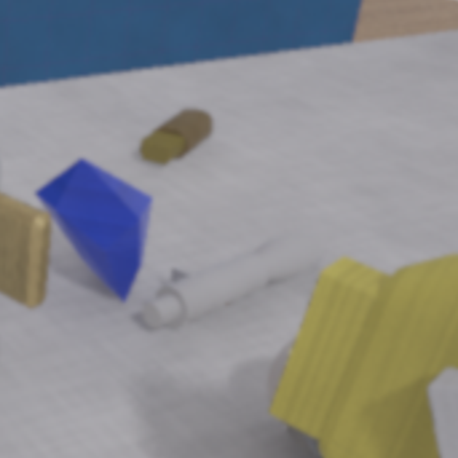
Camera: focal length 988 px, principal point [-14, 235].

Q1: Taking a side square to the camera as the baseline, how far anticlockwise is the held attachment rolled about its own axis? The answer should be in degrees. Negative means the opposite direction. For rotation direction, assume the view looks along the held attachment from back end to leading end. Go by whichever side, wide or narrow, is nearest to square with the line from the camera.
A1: +24.2
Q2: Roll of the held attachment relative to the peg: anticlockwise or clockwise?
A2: Clockwise
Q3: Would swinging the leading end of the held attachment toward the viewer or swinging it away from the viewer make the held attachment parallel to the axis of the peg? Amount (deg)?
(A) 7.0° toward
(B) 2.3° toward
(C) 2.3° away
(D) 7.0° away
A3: D
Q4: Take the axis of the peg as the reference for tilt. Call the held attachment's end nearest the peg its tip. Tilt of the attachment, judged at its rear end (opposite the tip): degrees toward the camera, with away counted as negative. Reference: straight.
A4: -7.0°
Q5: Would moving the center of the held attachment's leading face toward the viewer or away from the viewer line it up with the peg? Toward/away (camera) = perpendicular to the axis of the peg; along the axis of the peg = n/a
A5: Away
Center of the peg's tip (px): [44, 264]
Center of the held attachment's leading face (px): [305, 334]
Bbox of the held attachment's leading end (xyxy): [266, 254, 344, 414]
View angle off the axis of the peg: 56.2°
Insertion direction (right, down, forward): [-0.71, -0.35, 0.61]
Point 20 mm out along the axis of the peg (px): [118, 300]
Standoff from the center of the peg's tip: 58.3 mm
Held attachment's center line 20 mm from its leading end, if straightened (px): [418, 385]
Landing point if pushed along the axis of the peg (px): [51, 221]
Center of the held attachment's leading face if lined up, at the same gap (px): [291, 383]
